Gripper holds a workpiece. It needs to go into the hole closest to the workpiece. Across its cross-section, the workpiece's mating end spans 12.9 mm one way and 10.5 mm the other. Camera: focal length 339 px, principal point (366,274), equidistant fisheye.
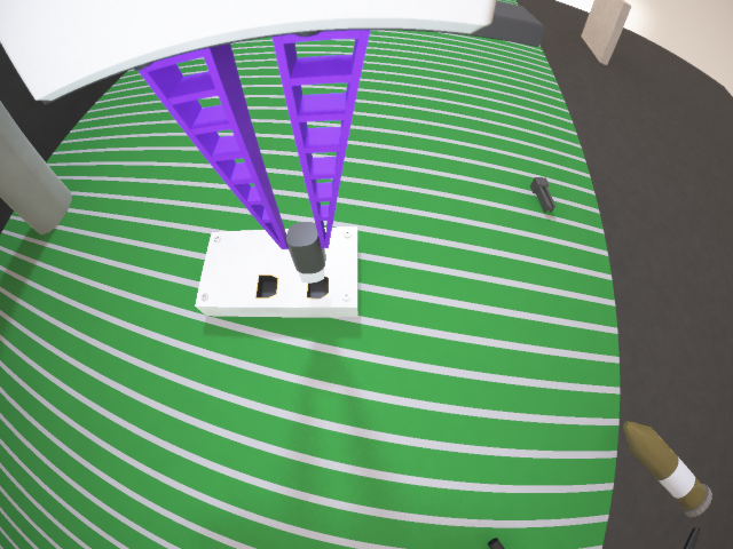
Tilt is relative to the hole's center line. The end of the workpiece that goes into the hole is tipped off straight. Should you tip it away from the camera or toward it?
away
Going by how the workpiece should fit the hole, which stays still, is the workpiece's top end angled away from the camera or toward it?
The top end is angled 9 degrees away from the camera.
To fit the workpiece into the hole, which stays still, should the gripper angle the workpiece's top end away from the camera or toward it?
Angle the top end 9 degrees toward the camera.
